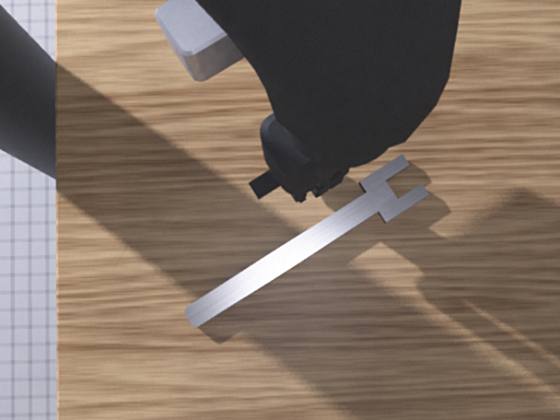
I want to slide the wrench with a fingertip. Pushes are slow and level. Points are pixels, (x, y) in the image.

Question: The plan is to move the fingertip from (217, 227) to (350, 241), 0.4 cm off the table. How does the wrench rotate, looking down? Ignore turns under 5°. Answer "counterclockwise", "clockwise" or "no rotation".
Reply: no rotation
